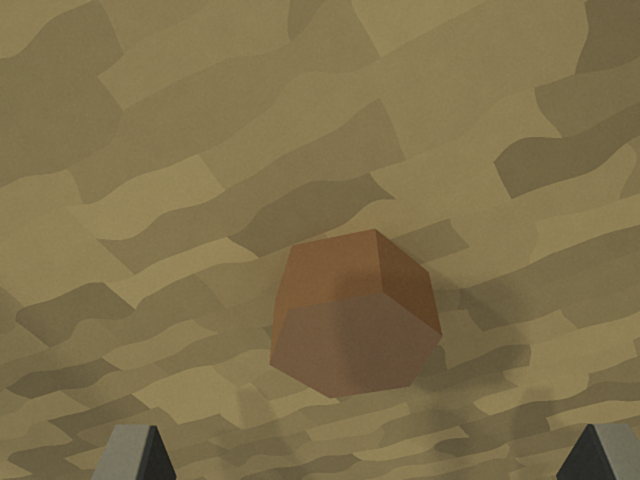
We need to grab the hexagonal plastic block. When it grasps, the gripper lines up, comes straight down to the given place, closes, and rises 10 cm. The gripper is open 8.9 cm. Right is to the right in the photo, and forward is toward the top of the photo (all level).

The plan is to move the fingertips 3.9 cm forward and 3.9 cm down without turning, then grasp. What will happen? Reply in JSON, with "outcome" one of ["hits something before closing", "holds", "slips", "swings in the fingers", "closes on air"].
{"outcome": "closes on air"}
